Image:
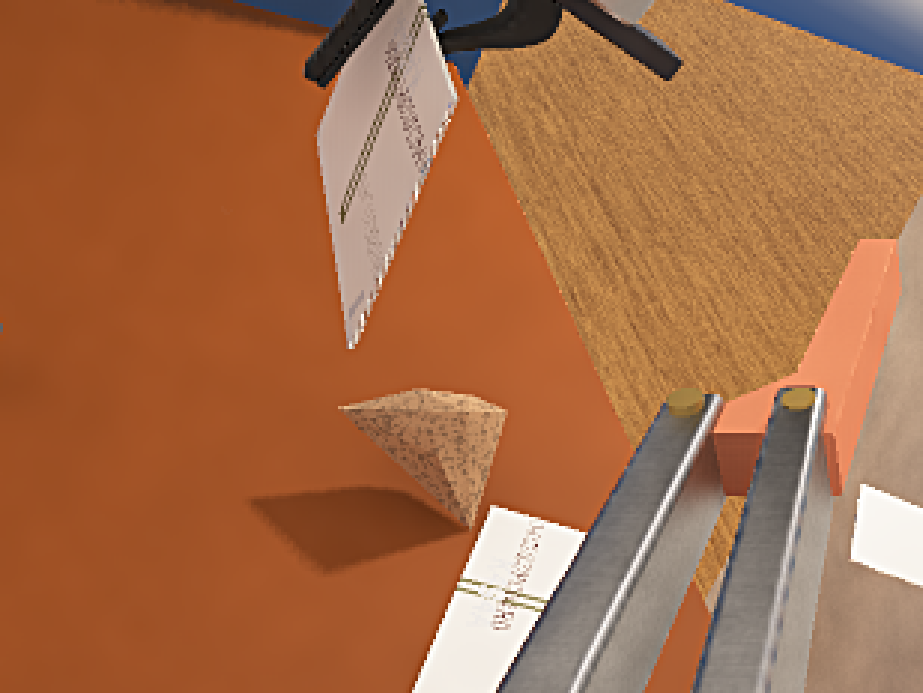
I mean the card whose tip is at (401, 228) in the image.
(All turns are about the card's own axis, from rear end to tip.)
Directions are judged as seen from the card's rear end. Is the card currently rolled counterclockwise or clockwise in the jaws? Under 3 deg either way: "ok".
Clockwise
